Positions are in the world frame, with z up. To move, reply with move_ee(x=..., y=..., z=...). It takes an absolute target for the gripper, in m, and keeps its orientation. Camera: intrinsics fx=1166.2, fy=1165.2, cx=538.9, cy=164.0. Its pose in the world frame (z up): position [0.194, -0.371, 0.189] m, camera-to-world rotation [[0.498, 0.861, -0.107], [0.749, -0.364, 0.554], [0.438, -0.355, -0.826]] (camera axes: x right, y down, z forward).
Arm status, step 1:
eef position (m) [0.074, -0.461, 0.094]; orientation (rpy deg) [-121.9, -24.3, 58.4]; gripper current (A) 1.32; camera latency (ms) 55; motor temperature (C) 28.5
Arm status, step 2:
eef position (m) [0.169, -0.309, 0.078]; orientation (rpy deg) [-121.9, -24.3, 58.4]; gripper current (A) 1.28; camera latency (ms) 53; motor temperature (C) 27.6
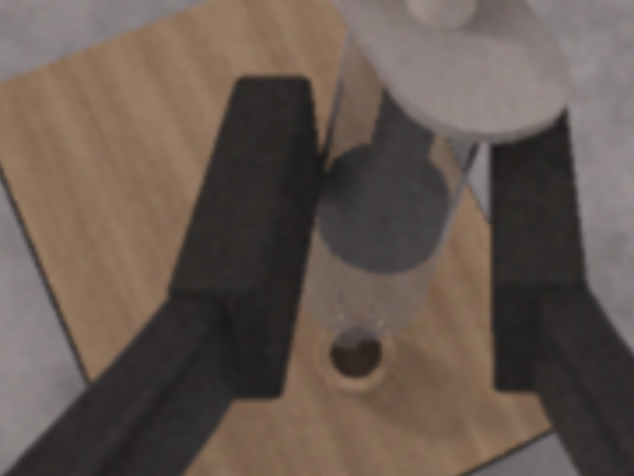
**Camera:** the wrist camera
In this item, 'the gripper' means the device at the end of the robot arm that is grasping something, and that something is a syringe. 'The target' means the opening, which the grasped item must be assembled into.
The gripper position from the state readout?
[0.169, -0.309, 0.078]
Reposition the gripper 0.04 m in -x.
move_ee(x=0.129, y=-0.309, z=0.078)
